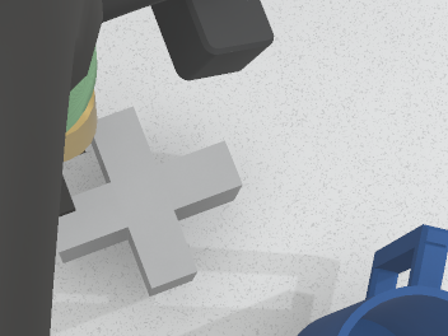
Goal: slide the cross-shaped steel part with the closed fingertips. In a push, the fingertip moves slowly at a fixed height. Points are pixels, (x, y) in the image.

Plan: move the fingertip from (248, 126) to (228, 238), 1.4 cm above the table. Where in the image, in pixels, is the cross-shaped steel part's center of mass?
(141, 203)

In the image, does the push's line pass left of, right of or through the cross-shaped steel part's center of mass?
Right of it

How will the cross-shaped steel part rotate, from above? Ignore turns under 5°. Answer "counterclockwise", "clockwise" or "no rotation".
clockwise
